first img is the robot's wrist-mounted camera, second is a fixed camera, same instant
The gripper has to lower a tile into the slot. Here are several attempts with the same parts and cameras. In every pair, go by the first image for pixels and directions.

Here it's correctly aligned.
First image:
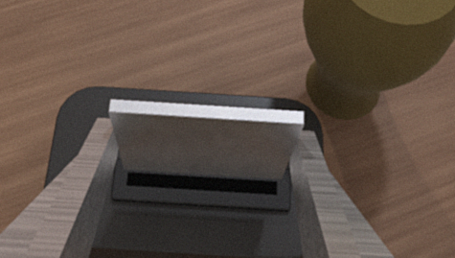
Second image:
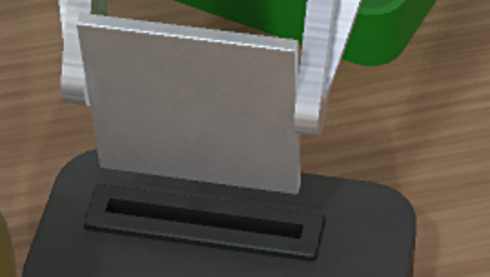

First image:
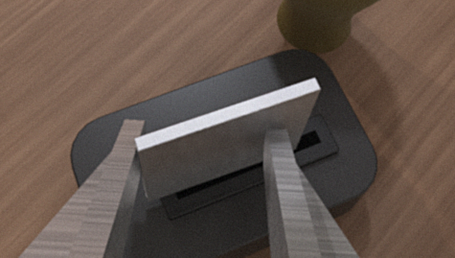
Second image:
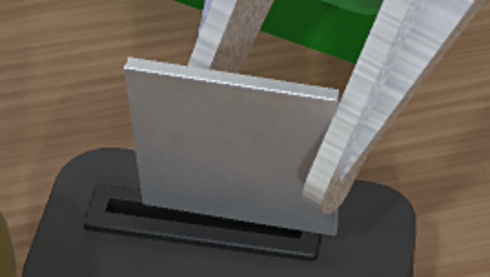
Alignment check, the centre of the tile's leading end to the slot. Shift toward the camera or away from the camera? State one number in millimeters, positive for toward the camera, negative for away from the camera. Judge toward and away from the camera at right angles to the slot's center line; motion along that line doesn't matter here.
-5

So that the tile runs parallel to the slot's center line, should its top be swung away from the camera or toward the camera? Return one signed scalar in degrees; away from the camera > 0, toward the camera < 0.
0
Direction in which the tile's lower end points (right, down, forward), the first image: [-0.04, 0.49, 0.87]

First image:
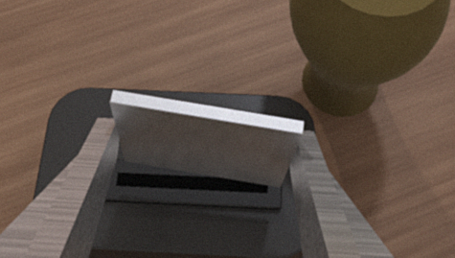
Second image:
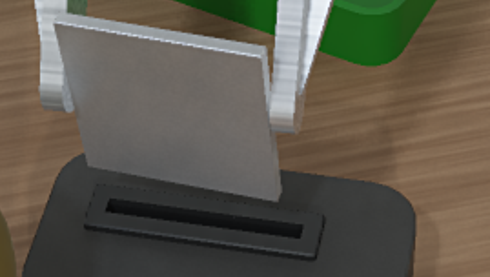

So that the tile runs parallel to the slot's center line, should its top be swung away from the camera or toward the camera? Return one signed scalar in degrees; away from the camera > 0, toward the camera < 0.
+1
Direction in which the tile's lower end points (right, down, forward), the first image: [-0.04, 0.49, 0.87]

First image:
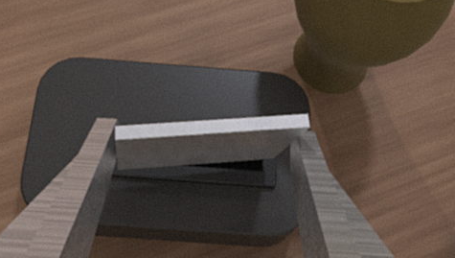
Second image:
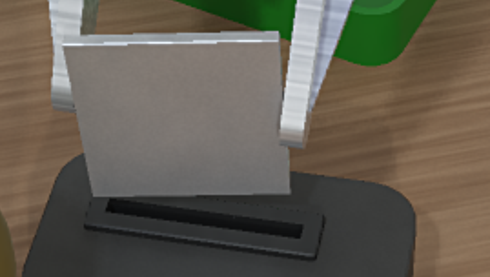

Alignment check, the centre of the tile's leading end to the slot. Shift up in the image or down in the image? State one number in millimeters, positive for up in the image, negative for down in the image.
+2

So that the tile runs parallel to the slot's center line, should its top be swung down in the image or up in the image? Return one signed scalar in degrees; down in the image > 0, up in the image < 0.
-5
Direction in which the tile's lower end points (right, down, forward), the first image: [-0.12, 0.35, 0.93]
